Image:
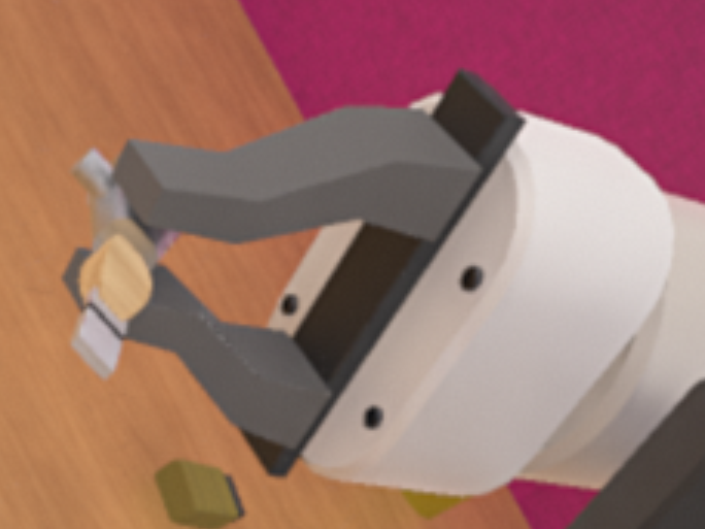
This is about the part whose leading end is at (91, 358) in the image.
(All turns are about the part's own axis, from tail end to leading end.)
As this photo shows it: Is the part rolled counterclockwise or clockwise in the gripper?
Clockwise

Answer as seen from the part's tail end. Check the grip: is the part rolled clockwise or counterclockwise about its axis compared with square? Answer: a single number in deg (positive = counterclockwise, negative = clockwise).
22

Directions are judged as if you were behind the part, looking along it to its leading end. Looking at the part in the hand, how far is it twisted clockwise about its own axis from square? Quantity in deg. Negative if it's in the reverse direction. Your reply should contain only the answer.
-22

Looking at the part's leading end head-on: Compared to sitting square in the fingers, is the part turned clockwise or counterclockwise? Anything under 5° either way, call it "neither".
Clockwise
